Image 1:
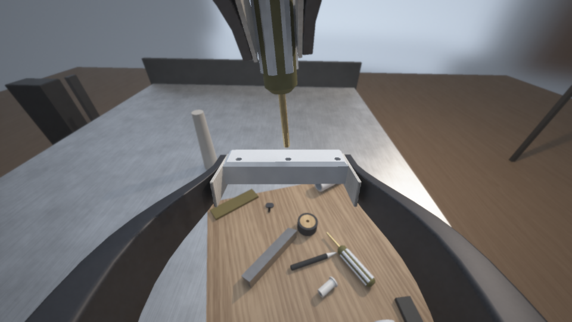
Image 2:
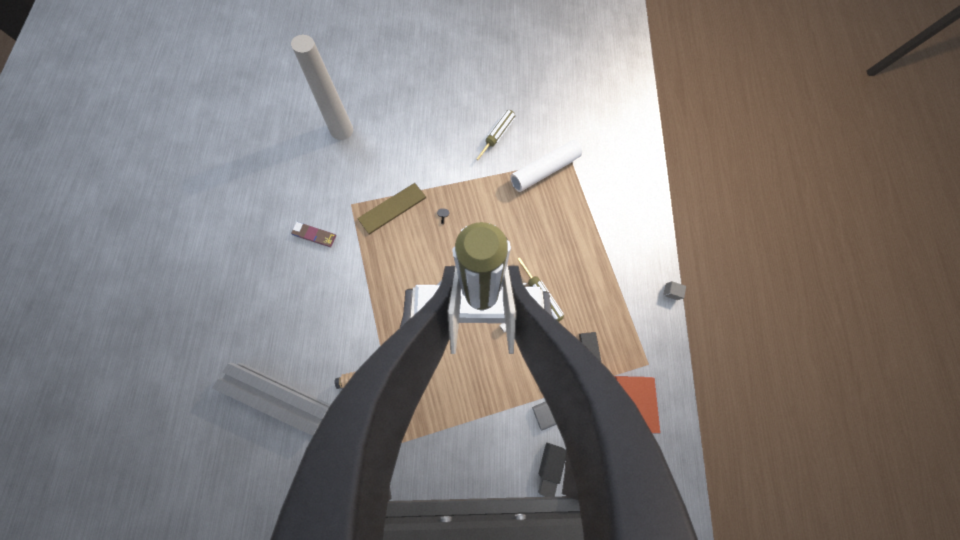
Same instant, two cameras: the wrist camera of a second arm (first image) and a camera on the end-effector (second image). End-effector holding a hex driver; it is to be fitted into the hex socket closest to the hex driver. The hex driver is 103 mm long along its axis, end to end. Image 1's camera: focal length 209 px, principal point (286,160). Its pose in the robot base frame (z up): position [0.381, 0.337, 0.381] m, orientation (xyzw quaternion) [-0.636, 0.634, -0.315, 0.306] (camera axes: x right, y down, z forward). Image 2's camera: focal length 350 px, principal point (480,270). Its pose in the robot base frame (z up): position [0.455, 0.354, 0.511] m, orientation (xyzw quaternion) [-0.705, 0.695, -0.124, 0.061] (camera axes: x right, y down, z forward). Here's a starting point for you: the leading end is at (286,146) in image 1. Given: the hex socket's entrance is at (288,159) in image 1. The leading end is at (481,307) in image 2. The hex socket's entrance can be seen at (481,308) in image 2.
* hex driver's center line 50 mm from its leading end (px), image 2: (481,286)
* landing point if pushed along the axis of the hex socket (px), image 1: (286,161)
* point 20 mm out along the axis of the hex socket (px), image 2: (484,298)
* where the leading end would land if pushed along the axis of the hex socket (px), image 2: (480,312)
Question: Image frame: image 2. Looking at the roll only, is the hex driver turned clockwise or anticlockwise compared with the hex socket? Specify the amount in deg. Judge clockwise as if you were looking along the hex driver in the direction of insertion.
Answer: Unclear from this view: probably between 8.0 degrees clockwise and 31.0 degrees anticlockwise. A closer look or another angle would help.
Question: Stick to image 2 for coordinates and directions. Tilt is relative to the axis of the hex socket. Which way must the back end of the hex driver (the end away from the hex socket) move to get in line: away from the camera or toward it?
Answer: Away from the camera
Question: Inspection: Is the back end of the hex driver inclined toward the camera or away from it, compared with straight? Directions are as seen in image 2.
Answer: The back end is inclined 6.0° toward the camera.
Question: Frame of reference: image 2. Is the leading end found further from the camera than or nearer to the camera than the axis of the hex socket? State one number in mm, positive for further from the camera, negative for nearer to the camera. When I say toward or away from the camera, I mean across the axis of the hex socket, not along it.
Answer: -3
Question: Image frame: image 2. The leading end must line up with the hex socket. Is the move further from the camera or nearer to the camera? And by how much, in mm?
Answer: further, 3 mm
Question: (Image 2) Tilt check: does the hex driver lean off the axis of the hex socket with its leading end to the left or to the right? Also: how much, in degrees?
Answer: right, 3.2 degrees
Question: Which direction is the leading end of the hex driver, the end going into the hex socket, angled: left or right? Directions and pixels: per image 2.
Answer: right
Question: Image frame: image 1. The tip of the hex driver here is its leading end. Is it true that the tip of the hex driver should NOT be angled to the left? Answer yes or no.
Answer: no
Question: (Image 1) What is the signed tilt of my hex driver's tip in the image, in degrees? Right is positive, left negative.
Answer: 4.8°
